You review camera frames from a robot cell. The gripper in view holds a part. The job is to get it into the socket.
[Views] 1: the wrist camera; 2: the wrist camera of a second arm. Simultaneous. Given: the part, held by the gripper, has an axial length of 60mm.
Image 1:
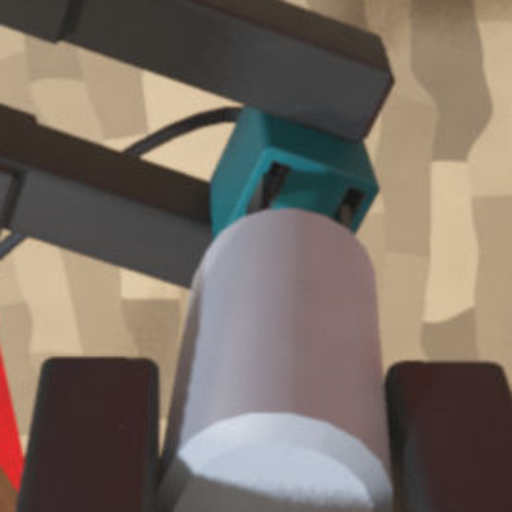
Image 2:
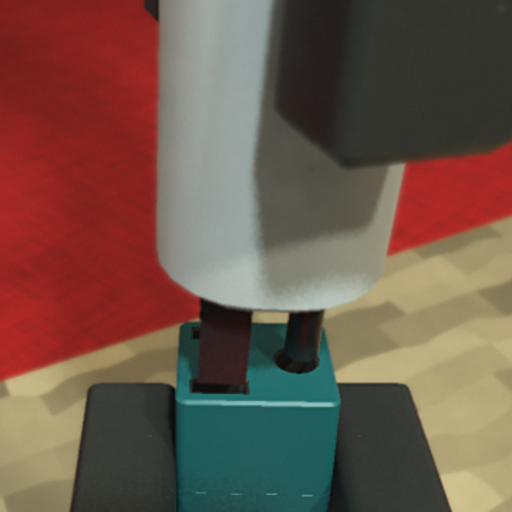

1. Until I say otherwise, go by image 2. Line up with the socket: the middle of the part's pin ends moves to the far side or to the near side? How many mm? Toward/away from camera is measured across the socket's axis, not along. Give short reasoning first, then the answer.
Image 2: tip at (258, 351), socket at (254, 359)
Image 1: tip at (284, 230), socket at (295, 223)
Let g be the gap along the axis, d the offset away from image 2's camera, and s the offset to the right in image 2
s ≈ 0.4 mm
In image 2 it looks 1.1 mm out along the axis: 0.81 g + 0.58 d = 1.1
In image 1 it looks -1.9 mm across the axis (right is positive): 0.79 d - 0.61 s = -1.9
Solving: g = 2.9 mm, d = -2.1 mm
Final answer: far side, 2.1 mm
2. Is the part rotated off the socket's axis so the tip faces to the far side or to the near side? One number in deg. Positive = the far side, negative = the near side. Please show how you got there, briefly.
If it were straight, the part would be seen about 55° from end-on
It's seen about 49° from end-on
Its tail end leans 55 - 49 = 6° to the near side, so its tip points to the far side
Final answer: 6
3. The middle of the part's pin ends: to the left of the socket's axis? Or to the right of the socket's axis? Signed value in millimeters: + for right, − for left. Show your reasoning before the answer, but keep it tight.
Tip at (258, 351), socket at (254, 359)
Gap along the axis ≈ 2.9 mm
Pushed straight in, it lands at (257, 368)
Its miss has a component of 2.9 px right
Scale that way ≈ 7.14 px/mm
Offset = 2.9 / 7.14 = 0.4 mm
Final answer: 0.4
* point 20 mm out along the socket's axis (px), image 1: (309, 299)
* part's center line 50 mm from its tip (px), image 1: (272, 459)
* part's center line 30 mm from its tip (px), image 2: (278, 159)
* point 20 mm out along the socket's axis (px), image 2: (261, 233)
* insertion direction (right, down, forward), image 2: [0.00, 0.88, 0.47]
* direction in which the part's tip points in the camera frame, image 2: [-0.03, 0.83, 0.56]
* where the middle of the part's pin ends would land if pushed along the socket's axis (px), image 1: (282, 220)
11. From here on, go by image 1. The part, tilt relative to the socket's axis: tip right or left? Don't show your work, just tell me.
right
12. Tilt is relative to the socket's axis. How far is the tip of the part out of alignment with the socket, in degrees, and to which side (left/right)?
6 degrees, right
